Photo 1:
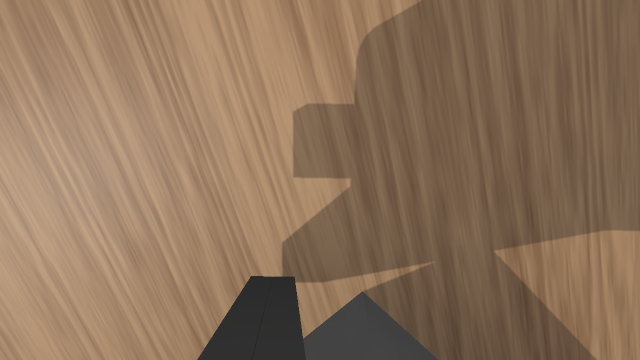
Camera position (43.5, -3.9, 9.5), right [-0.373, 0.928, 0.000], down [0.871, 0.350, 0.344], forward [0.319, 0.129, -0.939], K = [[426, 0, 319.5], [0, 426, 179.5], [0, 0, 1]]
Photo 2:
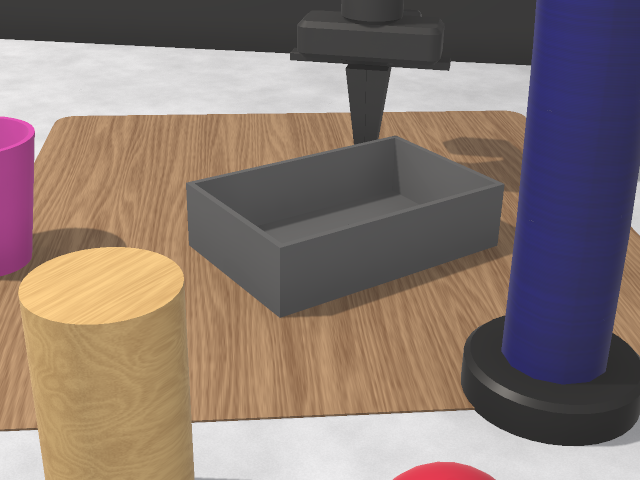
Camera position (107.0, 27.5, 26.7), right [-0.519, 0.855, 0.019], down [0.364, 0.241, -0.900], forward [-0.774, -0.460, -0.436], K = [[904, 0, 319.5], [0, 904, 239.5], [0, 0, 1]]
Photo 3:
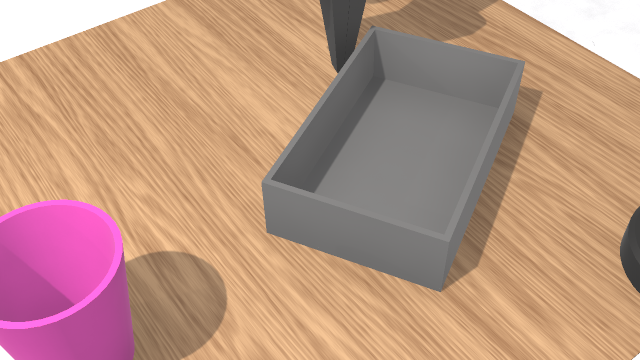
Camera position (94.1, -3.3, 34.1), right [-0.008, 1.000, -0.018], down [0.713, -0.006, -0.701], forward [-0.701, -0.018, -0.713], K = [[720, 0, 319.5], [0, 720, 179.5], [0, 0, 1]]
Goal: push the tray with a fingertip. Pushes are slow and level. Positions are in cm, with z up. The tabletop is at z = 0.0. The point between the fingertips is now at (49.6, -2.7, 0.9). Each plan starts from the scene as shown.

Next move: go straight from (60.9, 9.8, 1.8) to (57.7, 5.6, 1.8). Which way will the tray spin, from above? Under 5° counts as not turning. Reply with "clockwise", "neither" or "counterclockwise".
counterclockwise

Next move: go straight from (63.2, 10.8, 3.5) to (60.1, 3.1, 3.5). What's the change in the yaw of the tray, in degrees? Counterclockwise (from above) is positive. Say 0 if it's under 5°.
0

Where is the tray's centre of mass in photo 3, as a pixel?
(401, 150)

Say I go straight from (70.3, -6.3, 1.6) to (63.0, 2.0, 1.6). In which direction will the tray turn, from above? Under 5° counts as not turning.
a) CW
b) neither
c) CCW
c

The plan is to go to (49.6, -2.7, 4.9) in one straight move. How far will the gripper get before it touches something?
All the way

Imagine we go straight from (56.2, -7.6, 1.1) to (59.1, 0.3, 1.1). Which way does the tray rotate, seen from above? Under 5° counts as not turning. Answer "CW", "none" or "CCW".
none

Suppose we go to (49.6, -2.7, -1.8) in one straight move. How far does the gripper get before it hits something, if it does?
About 0.9 cm

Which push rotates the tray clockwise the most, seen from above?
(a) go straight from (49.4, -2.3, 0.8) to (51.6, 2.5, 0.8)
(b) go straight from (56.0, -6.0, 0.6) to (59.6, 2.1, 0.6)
(a)

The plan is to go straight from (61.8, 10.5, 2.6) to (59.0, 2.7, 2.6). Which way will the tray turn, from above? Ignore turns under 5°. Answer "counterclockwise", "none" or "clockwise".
counterclockwise

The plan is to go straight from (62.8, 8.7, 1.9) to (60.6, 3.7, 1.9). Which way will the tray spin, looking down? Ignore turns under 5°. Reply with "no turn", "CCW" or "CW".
no turn

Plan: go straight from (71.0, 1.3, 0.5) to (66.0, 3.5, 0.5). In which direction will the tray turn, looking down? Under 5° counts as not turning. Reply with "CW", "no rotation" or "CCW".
CCW

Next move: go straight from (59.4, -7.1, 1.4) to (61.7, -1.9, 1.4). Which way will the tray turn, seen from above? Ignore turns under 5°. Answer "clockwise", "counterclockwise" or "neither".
counterclockwise

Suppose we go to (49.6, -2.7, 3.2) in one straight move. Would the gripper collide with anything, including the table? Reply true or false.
false
